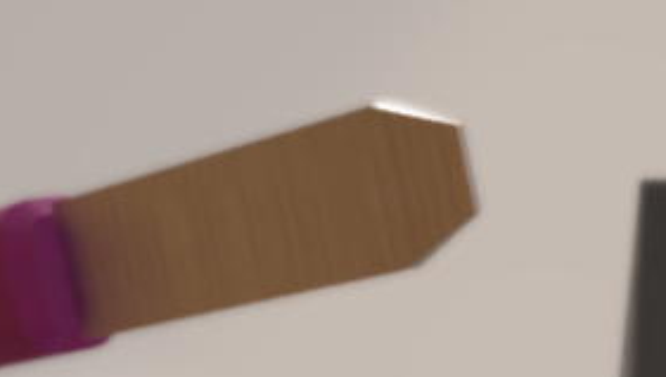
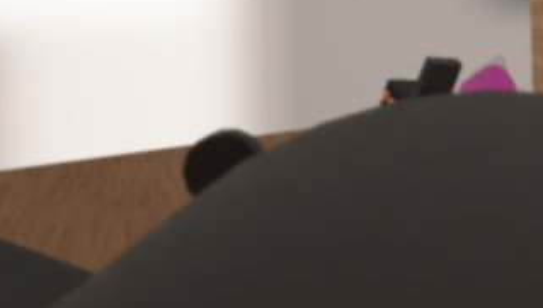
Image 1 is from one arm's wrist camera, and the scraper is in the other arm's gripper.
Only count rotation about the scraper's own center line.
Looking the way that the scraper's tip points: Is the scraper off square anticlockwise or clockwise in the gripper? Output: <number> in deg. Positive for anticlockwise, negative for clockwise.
31.7
